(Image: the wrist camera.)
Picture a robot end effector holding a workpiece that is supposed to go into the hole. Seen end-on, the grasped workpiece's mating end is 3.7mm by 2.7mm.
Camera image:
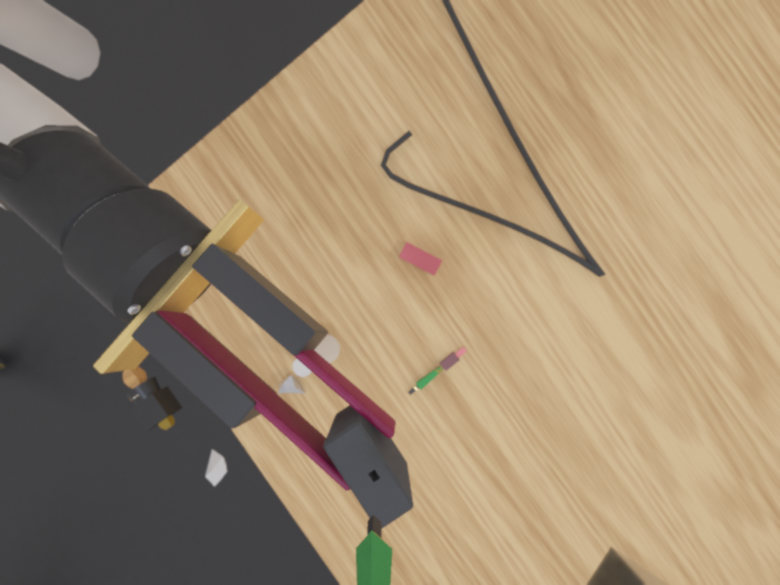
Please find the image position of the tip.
[374, 521]
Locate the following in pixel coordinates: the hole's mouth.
[374, 476]
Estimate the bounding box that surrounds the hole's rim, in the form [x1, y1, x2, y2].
[367, 469, 380, 482]
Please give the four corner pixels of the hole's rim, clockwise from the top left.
[367, 473], [374, 469], [380, 478], [373, 482]
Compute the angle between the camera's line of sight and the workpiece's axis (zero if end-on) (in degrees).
32 degrees
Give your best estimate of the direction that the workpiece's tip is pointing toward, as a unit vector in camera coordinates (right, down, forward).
[-0.03, -0.02, 1.00]
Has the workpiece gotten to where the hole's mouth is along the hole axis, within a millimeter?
no
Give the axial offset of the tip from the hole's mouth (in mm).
28.8 mm
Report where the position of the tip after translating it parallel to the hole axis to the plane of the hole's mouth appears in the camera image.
[375, 479]
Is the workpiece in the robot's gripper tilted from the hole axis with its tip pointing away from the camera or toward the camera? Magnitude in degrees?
toward, 2 degrees
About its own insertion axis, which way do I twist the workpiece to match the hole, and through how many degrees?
Clockwise, through 14 degrees.
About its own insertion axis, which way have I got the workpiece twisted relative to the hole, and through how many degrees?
Counterclockwise, through 14 degrees.
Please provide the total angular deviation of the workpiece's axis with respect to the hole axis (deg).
2 degrees
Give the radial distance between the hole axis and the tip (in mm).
1.5 mm
